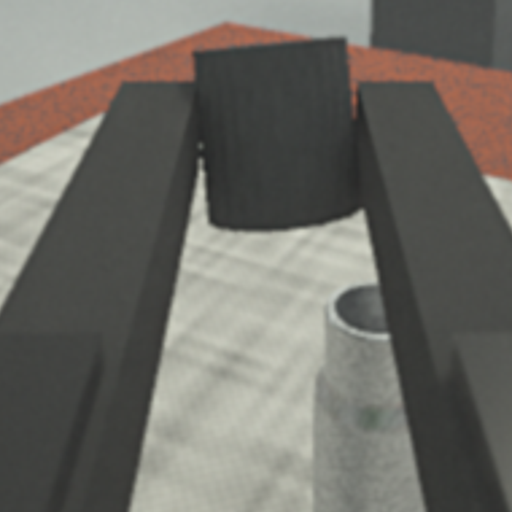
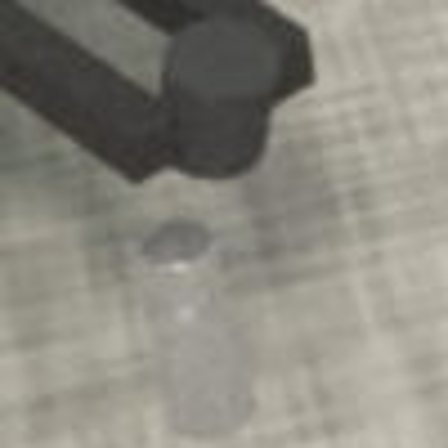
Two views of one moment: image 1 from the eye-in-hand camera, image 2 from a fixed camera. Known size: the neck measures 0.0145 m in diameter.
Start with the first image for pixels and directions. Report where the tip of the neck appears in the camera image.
(376, 308)
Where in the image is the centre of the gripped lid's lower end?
(285, 212)
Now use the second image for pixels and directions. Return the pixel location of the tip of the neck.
(176, 242)
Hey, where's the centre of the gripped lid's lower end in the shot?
(210, 140)
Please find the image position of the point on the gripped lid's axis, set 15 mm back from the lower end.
(218, 86)
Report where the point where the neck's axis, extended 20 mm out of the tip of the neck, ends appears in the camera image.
(159, 162)
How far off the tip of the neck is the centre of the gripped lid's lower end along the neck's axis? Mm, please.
16.1 mm
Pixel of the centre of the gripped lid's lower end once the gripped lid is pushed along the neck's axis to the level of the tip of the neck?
(222, 203)
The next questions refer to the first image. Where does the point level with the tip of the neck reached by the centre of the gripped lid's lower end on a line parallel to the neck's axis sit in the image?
(285, 319)
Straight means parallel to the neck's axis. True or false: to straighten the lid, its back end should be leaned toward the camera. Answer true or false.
true
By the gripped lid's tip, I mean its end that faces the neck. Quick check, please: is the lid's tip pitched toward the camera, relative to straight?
Yes
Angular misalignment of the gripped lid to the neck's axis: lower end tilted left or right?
right
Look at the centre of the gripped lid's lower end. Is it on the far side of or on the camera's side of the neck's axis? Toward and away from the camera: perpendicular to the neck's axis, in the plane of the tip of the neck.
camera's side
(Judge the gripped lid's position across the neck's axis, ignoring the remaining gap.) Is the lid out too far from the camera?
No
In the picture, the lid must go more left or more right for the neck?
More right
